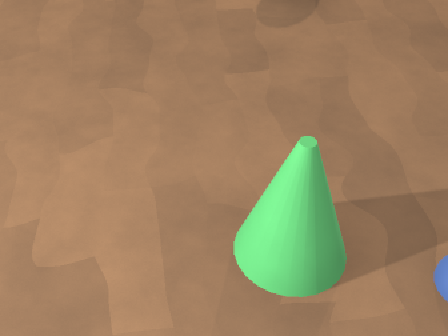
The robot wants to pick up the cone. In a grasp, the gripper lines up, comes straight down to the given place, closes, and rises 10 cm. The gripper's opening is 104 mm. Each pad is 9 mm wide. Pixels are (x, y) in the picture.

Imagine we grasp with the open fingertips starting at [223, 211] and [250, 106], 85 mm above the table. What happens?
The fingers miss it, and close on air.
